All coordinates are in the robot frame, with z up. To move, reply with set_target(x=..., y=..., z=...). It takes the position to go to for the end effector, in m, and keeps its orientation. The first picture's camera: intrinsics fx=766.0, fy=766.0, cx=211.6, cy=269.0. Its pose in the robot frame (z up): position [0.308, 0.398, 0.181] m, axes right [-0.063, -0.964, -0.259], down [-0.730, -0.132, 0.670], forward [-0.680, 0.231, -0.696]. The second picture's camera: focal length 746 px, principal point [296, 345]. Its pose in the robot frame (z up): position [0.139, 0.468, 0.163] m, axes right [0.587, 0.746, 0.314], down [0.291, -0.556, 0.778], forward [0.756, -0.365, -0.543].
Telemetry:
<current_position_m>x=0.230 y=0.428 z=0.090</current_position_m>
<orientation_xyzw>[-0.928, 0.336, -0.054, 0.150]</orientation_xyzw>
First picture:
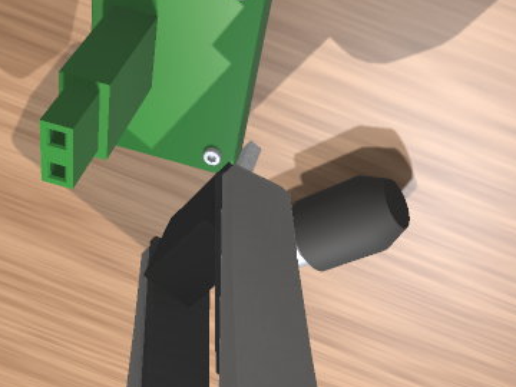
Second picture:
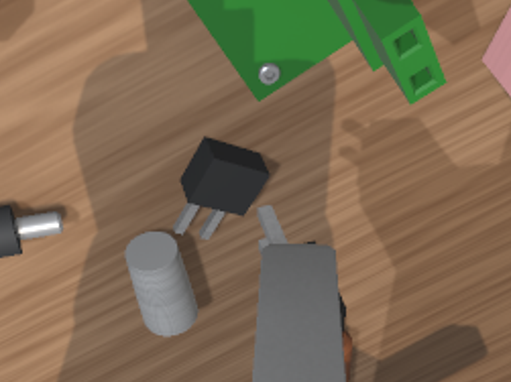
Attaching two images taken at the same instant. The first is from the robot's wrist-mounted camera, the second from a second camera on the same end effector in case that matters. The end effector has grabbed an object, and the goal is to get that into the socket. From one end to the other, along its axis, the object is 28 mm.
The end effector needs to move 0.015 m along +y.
set_target(x=0.230, y=0.443, z=0.090)

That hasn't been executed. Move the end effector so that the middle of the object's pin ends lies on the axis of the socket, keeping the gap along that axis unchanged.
set_target(x=0.226, y=0.465, z=0.090)

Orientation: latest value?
[-0.928, 0.336, -0.054, 0.150]
